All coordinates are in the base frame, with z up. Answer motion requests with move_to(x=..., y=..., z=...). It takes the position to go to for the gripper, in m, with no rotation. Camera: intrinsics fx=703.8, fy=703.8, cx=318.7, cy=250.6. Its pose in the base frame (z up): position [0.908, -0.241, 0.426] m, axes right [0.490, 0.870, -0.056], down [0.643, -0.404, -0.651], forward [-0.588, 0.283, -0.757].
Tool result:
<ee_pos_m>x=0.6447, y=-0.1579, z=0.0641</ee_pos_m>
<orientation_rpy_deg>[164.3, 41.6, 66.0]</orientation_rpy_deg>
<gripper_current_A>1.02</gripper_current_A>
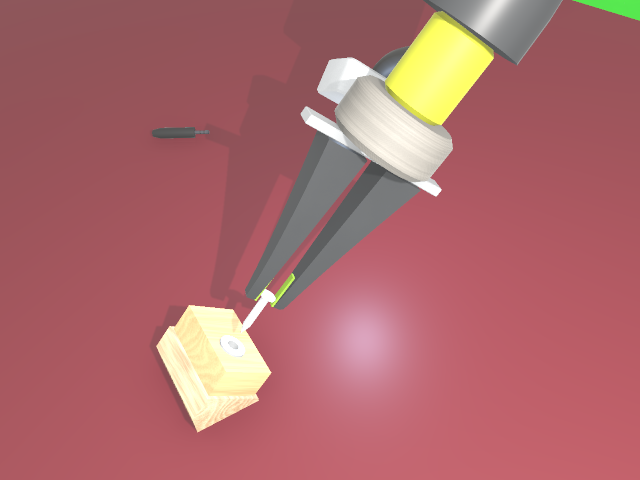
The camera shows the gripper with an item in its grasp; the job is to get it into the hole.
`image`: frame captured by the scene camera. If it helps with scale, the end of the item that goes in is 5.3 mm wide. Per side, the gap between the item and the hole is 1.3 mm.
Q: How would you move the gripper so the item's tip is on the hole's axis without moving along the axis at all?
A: move_to(x=0.6456, y=-0.1579, z=0.0641)
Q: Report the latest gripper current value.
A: 1.02 A
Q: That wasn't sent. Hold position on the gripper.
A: move_to(x=0.6447, y=-0.1579, z=0.0641)
